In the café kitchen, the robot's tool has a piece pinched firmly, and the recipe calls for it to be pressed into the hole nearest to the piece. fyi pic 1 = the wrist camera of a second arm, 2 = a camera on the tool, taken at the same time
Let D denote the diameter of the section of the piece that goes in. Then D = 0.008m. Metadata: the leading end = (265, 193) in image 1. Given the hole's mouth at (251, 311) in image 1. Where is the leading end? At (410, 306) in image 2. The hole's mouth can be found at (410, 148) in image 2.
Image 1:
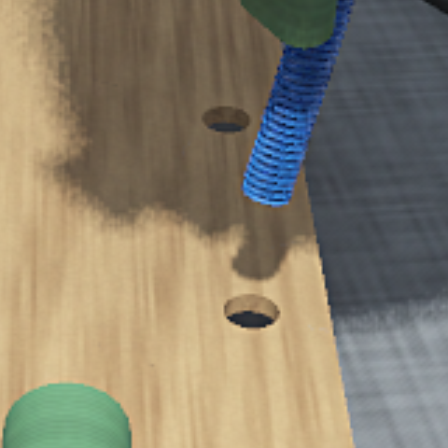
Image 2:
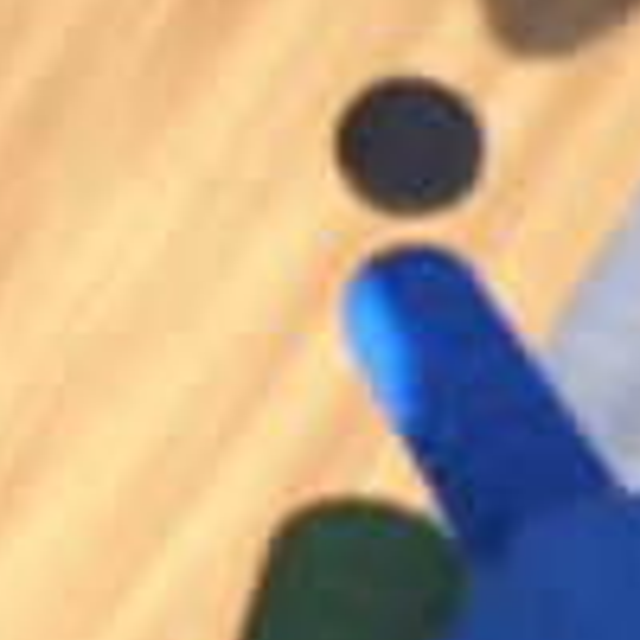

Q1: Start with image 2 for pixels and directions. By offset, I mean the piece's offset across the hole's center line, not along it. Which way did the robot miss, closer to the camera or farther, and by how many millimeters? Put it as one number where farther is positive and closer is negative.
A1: +1.0 mm
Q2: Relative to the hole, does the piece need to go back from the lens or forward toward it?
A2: Forward toward the lens, 1.0 mm.
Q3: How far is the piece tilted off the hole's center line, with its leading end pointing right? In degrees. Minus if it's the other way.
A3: -13
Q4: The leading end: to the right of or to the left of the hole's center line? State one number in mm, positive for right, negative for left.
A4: 0.0
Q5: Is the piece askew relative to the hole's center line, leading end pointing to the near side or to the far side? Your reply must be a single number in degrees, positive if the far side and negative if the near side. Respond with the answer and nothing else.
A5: -2
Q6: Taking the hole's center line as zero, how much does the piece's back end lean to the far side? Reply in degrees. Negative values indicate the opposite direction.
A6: +2
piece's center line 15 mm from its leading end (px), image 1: (293, 107)
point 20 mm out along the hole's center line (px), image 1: (260, 209)
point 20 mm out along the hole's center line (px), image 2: (410, 266)
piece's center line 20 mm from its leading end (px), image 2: (509, 467)
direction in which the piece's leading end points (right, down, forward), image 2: [-0.42, -0.44, 0.80]
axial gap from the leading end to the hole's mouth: 23.5 mm
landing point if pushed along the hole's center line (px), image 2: (410, 163)
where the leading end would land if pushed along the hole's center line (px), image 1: (254, 314)
